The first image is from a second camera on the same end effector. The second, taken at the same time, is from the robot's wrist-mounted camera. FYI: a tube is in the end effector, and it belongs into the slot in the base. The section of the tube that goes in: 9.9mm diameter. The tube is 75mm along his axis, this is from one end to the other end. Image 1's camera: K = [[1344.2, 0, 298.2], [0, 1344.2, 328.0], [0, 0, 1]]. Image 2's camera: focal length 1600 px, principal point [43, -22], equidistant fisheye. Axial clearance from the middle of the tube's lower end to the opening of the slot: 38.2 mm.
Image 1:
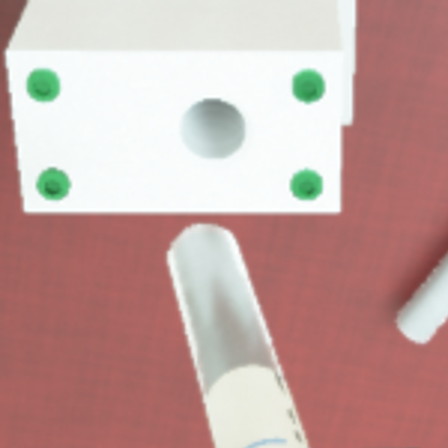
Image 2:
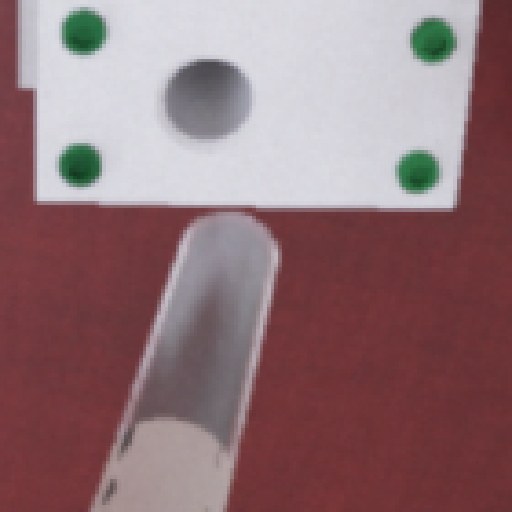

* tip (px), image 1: [202, 252]
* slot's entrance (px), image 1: [212, 132]
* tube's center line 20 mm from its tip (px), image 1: [224, 326]
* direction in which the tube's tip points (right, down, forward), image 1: [-0.21, -0.53, 0.82]
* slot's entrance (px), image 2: [209, 103]
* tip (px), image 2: [230, 250]
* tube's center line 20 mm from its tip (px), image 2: [201, 357]
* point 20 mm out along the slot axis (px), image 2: [219, 176]
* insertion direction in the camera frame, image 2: [0.04, -0.34, 0.94]
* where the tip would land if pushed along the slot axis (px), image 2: [209, 97]
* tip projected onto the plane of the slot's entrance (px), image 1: [213, 137]

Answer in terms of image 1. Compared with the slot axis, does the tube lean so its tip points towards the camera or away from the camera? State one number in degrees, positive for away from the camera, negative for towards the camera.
2

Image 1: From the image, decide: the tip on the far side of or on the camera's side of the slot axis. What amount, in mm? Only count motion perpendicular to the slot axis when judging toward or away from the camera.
0.8 mm to the far side

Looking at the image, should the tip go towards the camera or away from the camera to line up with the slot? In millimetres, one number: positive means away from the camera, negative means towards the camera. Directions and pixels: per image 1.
-0.8

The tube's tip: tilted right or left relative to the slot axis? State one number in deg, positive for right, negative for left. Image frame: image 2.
11

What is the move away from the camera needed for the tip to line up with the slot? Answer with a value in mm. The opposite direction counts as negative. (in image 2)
0.8

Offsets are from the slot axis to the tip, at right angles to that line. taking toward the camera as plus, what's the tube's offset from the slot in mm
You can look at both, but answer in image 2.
+0.8 mm
